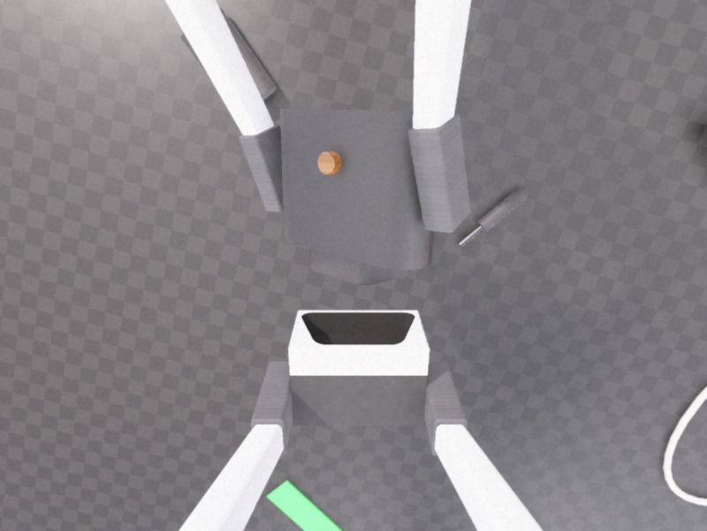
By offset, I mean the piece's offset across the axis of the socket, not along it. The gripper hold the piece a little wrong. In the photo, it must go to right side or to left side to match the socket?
Right side
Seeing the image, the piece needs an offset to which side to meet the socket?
The right
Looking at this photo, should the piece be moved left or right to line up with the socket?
It should be moved right.
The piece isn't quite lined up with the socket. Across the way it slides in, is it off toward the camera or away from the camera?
away
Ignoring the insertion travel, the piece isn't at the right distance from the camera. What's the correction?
Bring it closer to the camera.
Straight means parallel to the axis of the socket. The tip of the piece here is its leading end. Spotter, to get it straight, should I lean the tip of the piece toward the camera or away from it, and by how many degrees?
Away from the camera, 2°
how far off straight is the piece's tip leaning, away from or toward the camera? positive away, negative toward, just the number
-2°
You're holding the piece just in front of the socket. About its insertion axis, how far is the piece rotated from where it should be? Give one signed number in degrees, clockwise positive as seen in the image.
+39°
